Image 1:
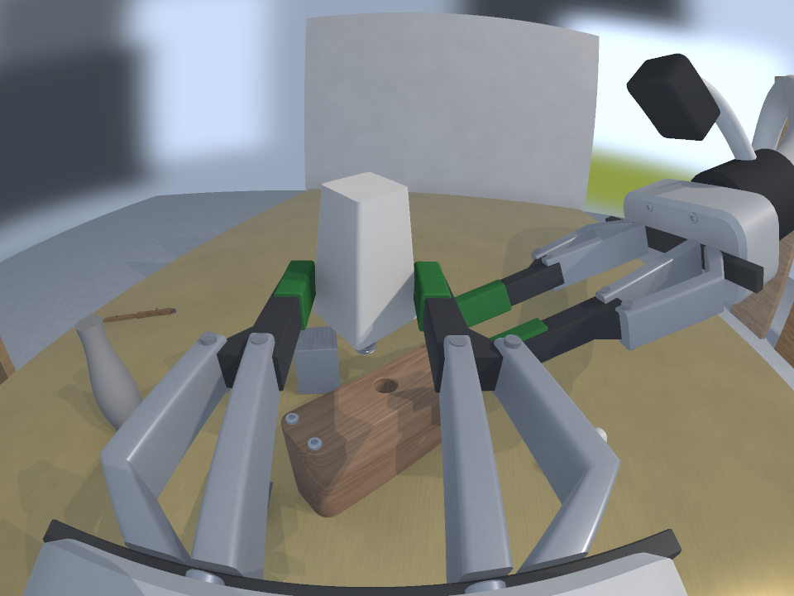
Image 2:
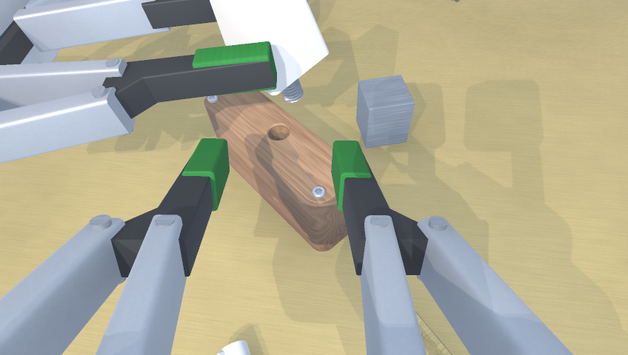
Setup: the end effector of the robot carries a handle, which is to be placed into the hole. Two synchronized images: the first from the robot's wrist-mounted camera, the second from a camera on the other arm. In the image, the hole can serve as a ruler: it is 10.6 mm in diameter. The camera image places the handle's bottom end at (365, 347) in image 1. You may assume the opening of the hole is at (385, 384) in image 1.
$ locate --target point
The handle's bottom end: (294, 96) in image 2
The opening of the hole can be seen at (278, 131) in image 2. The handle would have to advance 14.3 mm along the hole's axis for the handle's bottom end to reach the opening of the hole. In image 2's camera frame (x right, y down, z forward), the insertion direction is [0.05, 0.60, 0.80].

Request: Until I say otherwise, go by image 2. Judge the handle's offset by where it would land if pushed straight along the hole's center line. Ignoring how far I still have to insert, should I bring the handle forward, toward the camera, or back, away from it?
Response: I should bring it forward.

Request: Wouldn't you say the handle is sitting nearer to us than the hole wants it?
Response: No

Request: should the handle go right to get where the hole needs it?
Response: no

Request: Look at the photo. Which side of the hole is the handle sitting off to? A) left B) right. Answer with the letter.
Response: B
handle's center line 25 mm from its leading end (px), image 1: (364, 303)
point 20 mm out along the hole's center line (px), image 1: (385, 347)
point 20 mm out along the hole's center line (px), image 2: (273, 100)
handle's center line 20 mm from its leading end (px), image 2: (280, 61)
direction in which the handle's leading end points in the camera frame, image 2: [0.25, 0.58, 0.78]
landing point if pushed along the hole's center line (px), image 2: (296, 118)
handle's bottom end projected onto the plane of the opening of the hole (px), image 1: (365, 372)
